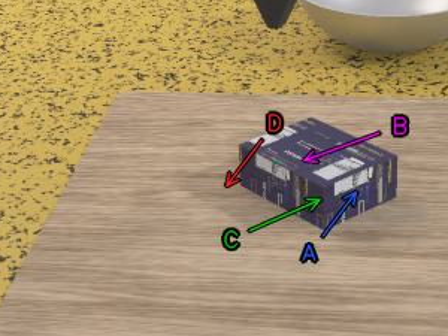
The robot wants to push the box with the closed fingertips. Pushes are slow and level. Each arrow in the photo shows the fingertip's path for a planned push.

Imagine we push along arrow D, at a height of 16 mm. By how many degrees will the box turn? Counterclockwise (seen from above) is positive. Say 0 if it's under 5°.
25

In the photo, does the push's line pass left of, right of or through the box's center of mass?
Left of it

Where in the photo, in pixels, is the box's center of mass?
[317, 170]

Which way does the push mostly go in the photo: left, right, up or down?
down

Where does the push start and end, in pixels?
From [261, 139] to [226, 185]
